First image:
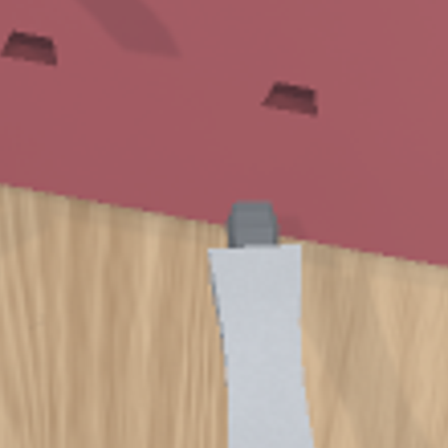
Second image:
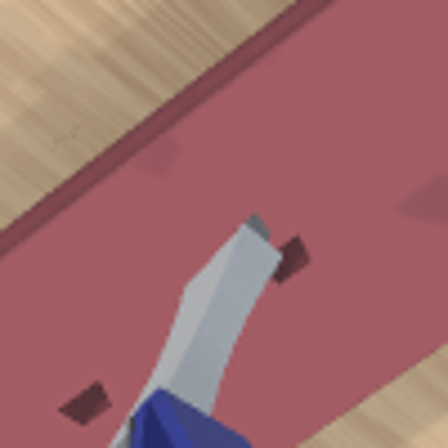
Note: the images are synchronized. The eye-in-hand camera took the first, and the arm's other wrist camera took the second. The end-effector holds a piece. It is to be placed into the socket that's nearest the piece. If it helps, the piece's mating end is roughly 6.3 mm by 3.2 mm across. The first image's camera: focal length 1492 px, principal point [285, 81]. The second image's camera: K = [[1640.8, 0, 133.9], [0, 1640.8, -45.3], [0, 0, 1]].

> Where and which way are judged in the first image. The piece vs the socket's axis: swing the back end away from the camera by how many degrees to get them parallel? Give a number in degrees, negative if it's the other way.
-6.9

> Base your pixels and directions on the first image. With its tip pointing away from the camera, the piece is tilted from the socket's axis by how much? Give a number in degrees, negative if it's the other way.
-6.9

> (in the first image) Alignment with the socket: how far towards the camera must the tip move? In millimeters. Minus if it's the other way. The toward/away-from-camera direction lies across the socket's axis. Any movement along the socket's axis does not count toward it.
9.0

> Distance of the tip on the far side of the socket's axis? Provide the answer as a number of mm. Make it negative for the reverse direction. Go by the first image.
9.0

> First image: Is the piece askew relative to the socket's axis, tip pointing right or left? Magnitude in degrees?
Left, 7.0 deg

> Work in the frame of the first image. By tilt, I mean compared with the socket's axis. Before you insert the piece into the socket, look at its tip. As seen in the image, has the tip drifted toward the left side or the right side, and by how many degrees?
The left side, 7.0 degrees

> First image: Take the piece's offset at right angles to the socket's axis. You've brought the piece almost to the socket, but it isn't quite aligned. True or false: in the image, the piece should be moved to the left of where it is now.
False

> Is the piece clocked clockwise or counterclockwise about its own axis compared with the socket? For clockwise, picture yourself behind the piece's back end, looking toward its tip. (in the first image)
Counterclockwise

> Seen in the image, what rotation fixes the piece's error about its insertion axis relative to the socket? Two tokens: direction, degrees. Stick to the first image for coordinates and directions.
clockwise 11.8
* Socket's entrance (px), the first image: [292, 98]
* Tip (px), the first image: [251, 210]
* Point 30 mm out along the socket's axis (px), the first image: [281, 253]
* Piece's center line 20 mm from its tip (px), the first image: [261, 338]
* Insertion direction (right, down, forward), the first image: [0.04, -0.55, 0.84]
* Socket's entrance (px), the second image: [285, 261]
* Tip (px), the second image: [249, 237]
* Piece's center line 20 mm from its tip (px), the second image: [210, 322]
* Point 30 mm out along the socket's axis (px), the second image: [281, 392]
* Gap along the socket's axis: 11.6 mm
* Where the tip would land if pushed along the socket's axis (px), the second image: [253, 194]
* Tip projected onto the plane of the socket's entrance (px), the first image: [257, 154]
